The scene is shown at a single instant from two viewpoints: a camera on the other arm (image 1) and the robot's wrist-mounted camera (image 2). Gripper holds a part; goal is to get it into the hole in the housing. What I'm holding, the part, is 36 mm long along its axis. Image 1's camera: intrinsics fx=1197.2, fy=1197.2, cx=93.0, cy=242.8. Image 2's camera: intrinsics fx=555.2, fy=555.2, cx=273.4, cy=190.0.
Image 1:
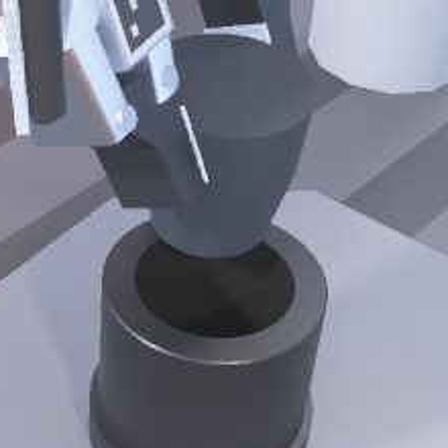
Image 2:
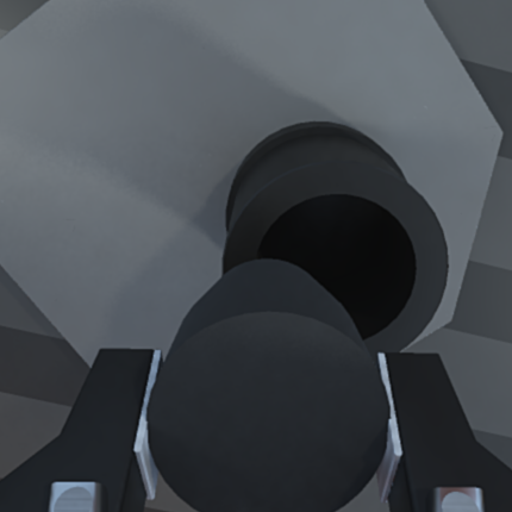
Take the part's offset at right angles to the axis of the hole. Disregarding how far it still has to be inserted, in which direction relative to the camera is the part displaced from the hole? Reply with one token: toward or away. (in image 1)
away

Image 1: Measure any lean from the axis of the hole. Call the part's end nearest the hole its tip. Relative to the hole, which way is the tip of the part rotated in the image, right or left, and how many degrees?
Left, 2 degrees

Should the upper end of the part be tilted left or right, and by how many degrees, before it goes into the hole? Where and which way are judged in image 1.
Left, 2 degrees

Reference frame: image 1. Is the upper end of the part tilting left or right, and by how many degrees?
Right, 2 degrees

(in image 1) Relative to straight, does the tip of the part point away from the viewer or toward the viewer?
away

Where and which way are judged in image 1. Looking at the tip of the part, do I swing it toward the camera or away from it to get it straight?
Toward

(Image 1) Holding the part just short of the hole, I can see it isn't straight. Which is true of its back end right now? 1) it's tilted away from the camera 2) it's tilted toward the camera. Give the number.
2

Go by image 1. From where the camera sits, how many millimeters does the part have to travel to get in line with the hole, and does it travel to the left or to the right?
3 mm, to the right

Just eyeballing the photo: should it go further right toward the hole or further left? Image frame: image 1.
It should go further right.

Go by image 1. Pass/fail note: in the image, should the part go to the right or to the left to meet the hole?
To the right
